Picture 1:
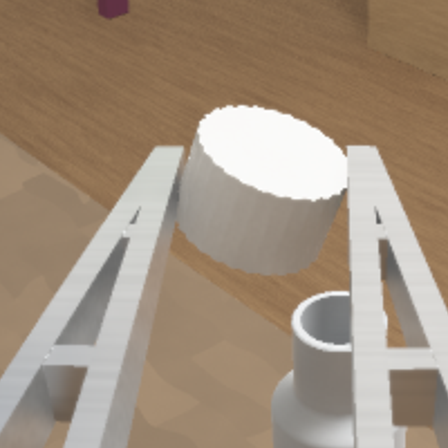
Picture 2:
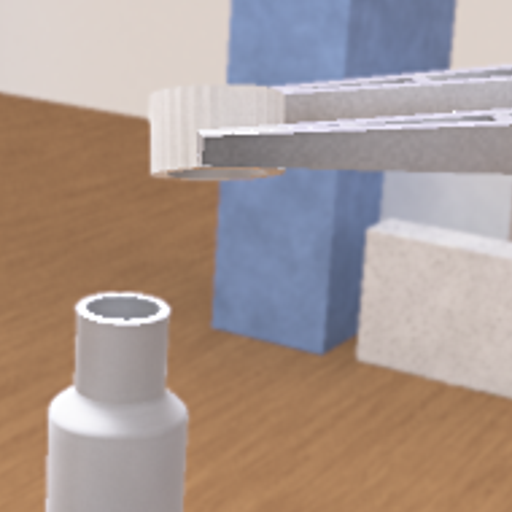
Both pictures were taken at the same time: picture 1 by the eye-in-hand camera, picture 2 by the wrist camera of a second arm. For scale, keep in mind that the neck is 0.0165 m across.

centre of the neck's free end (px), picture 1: [339, 319]
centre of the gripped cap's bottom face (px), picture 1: [247, 224]
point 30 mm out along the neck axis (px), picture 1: [340, 169]
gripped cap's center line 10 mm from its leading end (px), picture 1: [268, 170]
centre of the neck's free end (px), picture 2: [123, 307]
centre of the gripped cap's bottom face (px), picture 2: [218, 173]
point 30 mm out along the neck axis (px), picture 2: [130, 144]
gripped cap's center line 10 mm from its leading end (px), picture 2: [217, 115]
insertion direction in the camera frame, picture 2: [-0.07, 0.97, 0.23]
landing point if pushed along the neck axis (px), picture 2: [209, 330]
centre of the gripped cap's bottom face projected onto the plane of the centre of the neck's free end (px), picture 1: [256, 366]
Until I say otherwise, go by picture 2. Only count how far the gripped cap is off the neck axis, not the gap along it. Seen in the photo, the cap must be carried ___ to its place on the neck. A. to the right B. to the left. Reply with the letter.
B
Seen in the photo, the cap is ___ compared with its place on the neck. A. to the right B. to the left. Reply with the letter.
A
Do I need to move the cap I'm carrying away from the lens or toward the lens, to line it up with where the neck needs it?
I need to move it away from the lens.
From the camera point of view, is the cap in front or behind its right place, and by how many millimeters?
In front, 10.4 mm
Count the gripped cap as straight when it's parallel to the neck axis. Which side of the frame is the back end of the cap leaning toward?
Left
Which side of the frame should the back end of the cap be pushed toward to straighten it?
Right
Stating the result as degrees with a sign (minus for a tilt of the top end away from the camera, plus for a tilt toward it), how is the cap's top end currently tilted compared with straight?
-19°
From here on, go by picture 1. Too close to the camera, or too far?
Too close.
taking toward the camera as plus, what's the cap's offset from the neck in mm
+11.8 mm
